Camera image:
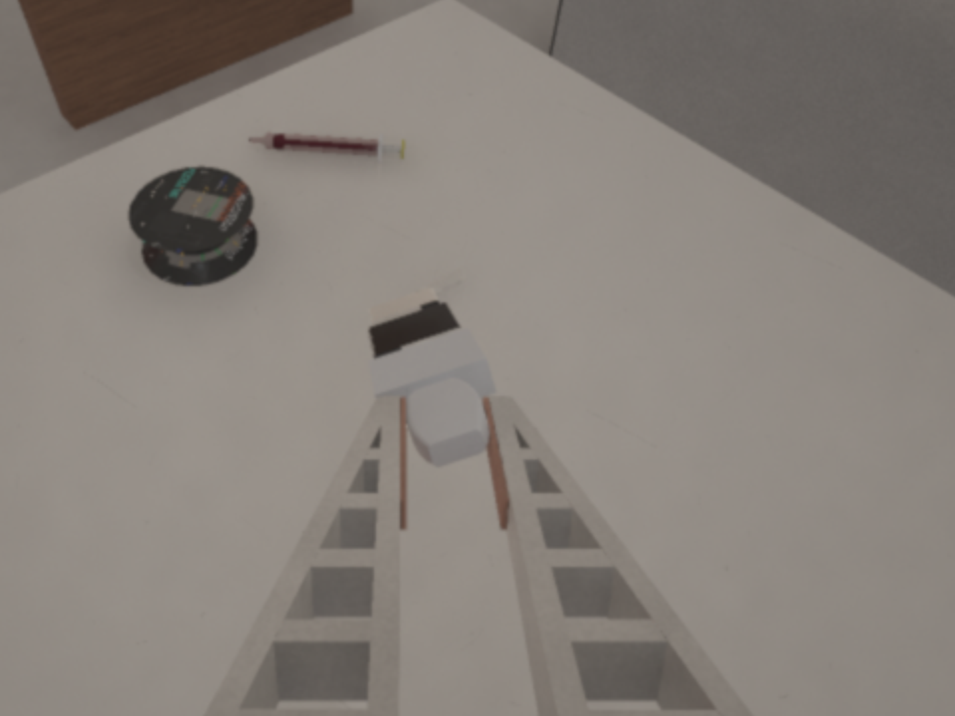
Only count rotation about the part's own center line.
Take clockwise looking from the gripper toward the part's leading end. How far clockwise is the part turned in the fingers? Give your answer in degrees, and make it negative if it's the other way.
-17

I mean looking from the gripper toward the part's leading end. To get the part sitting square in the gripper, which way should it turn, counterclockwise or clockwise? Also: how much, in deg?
Clockwise, 17 degrees

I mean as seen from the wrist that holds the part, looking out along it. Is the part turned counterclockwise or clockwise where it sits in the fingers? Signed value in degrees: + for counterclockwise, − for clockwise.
17

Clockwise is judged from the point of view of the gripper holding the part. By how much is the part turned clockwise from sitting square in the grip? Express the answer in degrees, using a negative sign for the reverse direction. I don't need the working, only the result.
-17

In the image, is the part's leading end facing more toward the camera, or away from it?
Away
